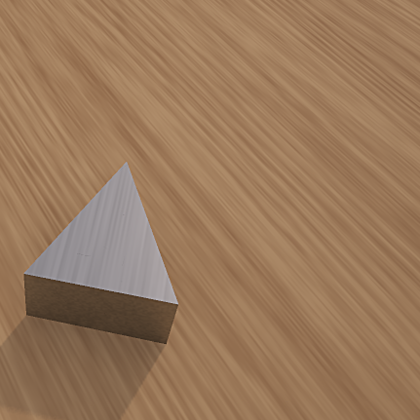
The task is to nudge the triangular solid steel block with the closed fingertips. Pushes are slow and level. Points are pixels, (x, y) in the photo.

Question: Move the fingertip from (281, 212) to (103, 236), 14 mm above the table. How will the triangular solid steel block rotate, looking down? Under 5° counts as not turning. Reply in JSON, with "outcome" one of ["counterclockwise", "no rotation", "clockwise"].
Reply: {"outcome": "counterclockwise"}
